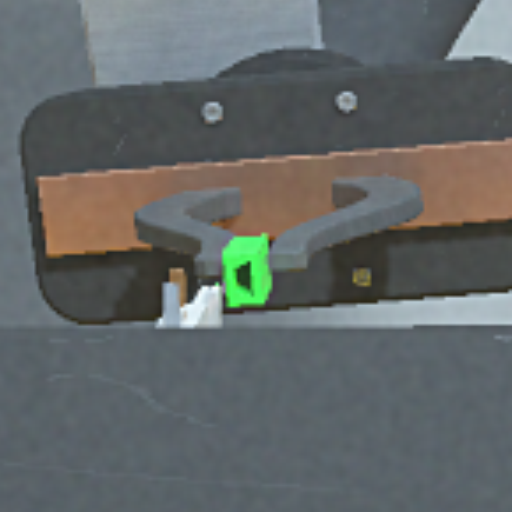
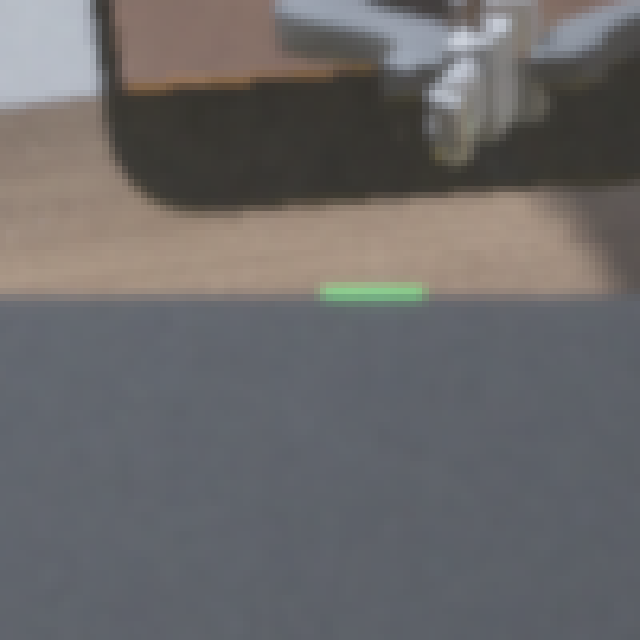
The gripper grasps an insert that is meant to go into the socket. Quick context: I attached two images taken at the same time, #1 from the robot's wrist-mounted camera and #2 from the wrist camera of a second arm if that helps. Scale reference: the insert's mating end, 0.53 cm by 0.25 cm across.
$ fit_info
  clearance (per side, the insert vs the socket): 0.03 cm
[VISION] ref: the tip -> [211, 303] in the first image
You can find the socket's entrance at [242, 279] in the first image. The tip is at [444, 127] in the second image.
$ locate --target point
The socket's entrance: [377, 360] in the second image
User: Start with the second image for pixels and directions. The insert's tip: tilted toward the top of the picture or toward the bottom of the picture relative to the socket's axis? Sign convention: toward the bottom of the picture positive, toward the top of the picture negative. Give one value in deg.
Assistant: -0.3
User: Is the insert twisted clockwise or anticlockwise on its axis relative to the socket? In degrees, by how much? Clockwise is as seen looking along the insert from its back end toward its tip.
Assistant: 3.6° clockwise
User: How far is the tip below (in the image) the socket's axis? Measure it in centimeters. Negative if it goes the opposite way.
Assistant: -0.67
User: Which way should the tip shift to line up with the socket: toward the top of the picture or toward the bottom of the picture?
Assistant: down
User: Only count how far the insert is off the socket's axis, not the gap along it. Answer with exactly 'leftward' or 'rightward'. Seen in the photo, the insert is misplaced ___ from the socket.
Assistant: leftward
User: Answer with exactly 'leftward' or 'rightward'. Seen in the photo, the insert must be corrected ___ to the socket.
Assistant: rightward
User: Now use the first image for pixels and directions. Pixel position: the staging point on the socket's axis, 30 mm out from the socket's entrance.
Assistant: [227, 308]
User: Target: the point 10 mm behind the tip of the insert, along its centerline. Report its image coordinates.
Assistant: [204, 316]
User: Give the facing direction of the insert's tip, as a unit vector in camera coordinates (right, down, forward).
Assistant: [-0.02, -0.24, 0.97]
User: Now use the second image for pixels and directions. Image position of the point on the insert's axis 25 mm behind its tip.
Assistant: [468, 94]
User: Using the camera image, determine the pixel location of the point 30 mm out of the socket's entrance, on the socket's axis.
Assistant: [425, 279]
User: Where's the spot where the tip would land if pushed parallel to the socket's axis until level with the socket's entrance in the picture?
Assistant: [344, 256]
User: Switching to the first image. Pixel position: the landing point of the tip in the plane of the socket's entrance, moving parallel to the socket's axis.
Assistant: [249, 240]
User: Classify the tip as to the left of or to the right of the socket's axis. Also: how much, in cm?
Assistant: 0.14 cm right
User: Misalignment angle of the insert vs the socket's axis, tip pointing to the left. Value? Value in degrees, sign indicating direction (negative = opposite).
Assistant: +0.3
